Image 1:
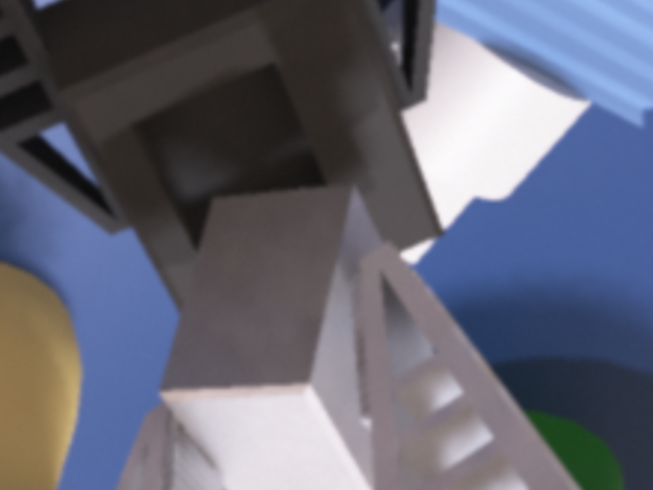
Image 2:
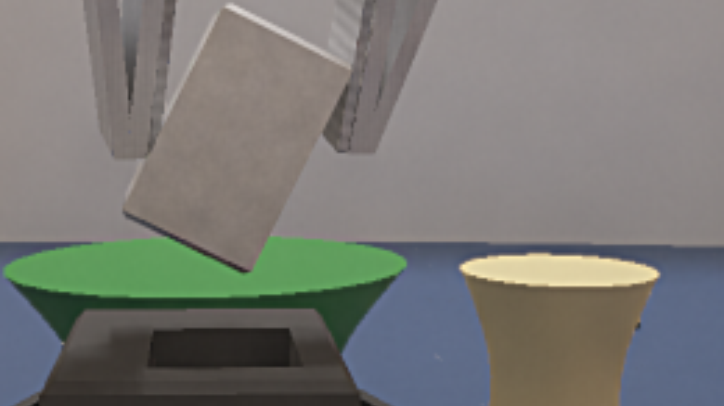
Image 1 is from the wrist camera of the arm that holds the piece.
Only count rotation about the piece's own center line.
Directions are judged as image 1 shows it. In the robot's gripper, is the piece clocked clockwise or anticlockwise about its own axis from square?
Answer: clockwise
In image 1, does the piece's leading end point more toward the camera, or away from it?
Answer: away
